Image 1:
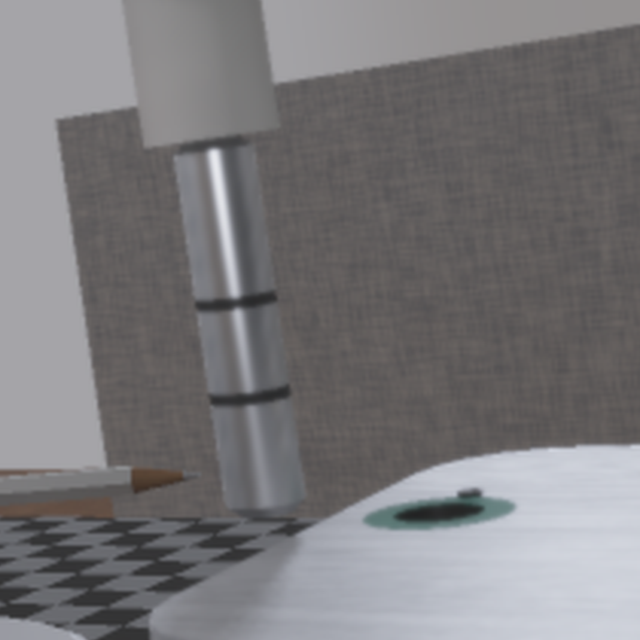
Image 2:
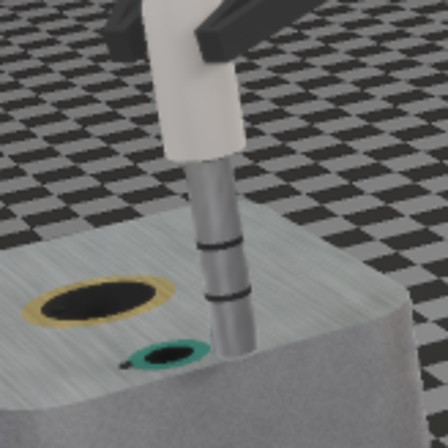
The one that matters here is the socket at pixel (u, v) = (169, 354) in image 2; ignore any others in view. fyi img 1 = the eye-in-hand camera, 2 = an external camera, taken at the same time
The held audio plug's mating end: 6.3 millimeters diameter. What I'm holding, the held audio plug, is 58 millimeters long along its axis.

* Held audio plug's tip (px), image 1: [267, 512]
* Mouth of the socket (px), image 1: [438, 513]
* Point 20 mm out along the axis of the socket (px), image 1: [400, 259]
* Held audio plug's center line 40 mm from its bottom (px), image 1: [193, 14]
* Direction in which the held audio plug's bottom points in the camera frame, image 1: [0.14, 0.99, -0.01]
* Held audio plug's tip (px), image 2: [237, 354]
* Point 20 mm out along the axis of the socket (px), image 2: [147, 221]
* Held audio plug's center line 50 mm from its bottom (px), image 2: [183, 7]
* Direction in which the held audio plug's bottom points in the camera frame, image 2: [0.08, 0.96, 0.27]
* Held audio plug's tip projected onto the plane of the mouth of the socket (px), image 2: [239, 364]
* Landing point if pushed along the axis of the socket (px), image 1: [270, 531]
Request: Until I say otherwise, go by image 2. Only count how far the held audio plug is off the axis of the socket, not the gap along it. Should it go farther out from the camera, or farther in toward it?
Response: Farther out from the camera, 9 mm.
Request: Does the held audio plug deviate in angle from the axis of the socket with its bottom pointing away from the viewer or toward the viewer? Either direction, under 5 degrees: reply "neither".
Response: neither
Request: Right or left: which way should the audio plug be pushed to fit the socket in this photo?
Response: It should be pushed to the left.
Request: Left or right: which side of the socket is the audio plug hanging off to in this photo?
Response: right
